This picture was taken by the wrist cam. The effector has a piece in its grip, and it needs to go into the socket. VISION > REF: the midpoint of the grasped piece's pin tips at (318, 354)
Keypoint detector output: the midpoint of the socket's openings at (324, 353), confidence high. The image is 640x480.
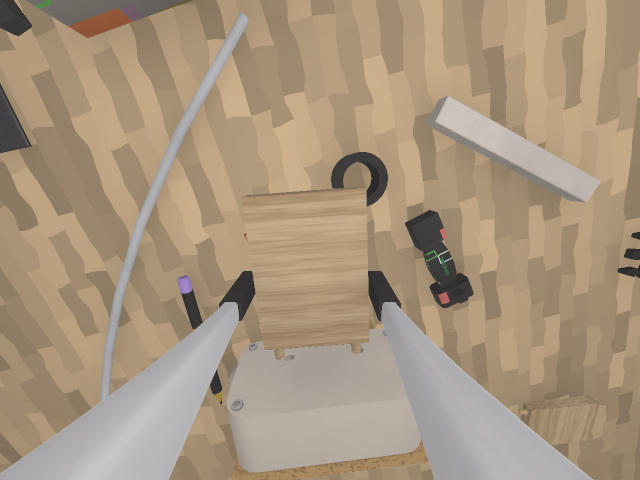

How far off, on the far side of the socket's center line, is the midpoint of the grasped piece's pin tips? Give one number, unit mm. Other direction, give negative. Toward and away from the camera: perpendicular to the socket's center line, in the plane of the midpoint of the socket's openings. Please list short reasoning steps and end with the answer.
Tip at (318, 354), socket at (324, 353)
Gap along the axis ≈ 7.5 mm
Pushed straight in, it lands at (319, 367)
Its miss has a component of 13.9 px nearer to the camera
Scale that way ≈ 1.46 px/mm
Offset = 13.9 / 1.46 = 9.5 mm
Answer: -9.5
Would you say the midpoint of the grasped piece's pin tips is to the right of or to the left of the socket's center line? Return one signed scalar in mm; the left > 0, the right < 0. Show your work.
Tip at (318, 354), socket at (324, 353)
Gap along the axis ≈ 7.5 mm
Pushed straight in, it lands at (319, 367)
Its miss has a component of 5.8 px to the left
Scale that way ≈ 2.02 px/mm
Offset = 5.8 / 2.02 = 2.9 mm
Answer: 2.9
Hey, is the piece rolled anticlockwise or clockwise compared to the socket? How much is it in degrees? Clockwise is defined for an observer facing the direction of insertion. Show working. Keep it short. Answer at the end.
Across its tip, its midline runs from (275, 357) to (360, 351)
Matched to the socket, that would run from (275, 359) to (360, 349)
So it's rolled about 3° clockwise
Answer: Clockwise, 3°
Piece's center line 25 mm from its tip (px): (314, 307)
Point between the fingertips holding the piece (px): (312, 278)
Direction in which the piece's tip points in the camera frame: [0.07, 0.96, 0.27]
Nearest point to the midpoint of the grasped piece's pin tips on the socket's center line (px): (323, 340)
